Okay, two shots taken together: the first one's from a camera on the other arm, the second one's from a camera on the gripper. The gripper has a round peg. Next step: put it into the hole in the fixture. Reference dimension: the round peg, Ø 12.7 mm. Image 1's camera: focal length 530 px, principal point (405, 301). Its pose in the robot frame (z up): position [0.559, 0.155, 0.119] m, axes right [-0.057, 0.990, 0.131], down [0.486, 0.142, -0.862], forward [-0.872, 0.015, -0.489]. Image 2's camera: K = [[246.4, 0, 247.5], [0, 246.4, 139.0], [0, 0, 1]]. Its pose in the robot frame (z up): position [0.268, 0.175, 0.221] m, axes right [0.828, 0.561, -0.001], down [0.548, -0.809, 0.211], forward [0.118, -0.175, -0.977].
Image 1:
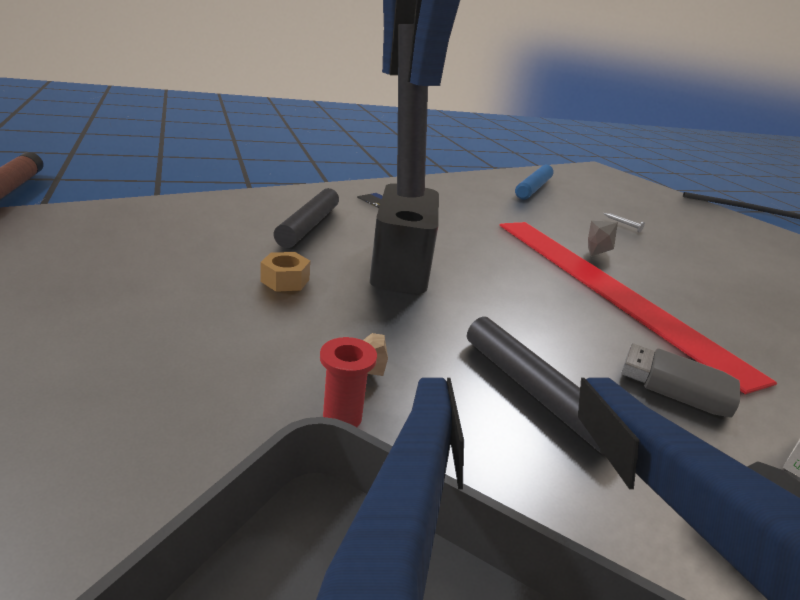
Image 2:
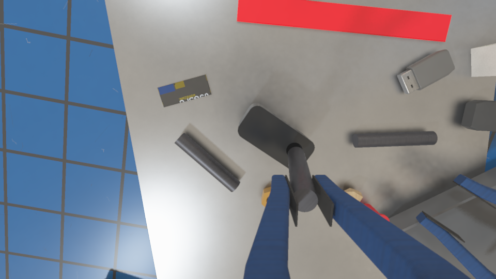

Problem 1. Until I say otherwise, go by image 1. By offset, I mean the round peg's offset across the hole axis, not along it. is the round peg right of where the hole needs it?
no

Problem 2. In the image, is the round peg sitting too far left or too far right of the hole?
Left

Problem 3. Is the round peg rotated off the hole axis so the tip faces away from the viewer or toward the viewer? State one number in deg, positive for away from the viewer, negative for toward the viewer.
-4

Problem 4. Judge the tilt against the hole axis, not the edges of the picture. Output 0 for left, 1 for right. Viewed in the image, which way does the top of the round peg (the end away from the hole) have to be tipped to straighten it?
1

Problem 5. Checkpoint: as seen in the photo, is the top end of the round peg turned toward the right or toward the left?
left
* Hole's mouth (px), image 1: (409, 216)
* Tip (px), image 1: (410, 194)
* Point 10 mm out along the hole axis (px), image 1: (412, 195)
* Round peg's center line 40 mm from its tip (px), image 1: (412, 100)
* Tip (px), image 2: (296, 154)
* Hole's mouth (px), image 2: (294, 150)
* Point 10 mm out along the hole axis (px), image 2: (296, 153)
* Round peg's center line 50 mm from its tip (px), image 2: (301, 184)
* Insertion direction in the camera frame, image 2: [0.00, -0.21, 0.98]
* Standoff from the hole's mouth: 10.5 mm
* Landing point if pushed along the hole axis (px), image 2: (293, 151)
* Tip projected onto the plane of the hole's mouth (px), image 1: (407, 215)
